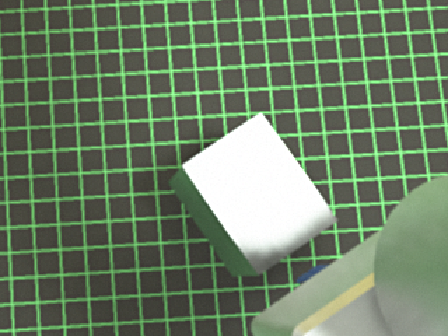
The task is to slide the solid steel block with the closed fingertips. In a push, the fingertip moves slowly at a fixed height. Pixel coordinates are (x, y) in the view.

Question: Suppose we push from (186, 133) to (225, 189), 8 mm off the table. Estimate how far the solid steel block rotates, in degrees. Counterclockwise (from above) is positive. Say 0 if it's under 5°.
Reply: 0
